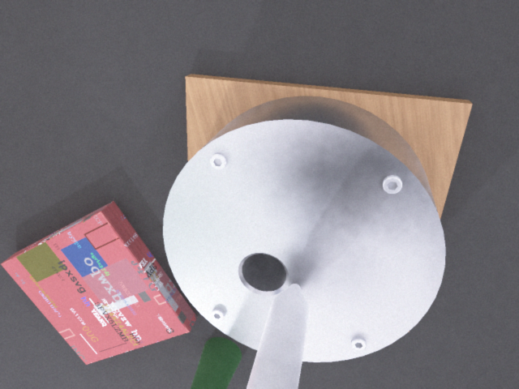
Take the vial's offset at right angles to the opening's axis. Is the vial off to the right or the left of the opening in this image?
The right

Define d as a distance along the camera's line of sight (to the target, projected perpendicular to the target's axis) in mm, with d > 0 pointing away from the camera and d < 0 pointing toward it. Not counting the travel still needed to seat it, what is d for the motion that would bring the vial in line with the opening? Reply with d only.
-0.8

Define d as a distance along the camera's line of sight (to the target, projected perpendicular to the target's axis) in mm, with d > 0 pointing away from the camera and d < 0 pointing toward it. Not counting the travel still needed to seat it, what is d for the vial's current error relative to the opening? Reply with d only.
0.8

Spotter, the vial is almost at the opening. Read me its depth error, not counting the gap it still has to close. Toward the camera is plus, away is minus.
-0.8 mm
